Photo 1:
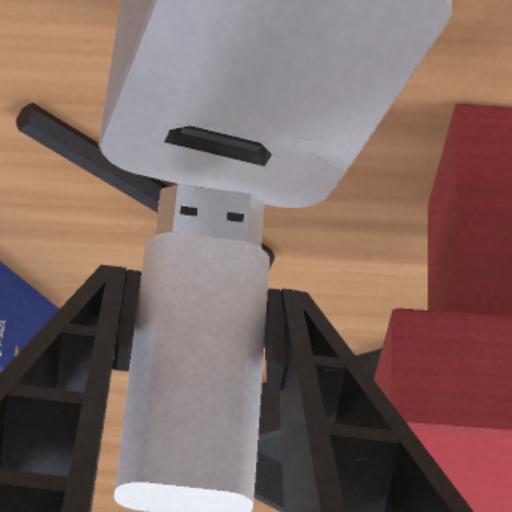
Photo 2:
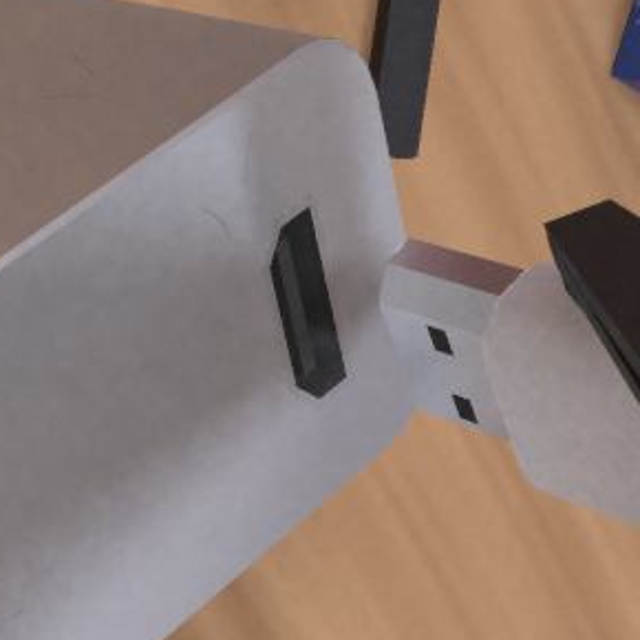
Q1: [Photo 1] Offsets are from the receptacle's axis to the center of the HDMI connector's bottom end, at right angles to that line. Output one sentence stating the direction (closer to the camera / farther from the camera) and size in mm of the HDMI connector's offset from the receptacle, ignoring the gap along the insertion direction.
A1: The HDMI connector is 1.1 mm farther from the camera.
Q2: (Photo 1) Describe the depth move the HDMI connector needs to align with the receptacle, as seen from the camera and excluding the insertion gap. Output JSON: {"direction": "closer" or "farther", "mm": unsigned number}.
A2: {"direction": "closer", "mm": 1.1}
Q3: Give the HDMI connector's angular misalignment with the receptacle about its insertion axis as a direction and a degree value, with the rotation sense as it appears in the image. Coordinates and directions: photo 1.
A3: anticlockwise 10 deg
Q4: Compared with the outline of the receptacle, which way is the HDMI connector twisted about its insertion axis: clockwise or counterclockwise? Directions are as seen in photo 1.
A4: It's twisted counterclockwise.
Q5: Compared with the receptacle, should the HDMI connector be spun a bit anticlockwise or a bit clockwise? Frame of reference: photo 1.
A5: clockwise
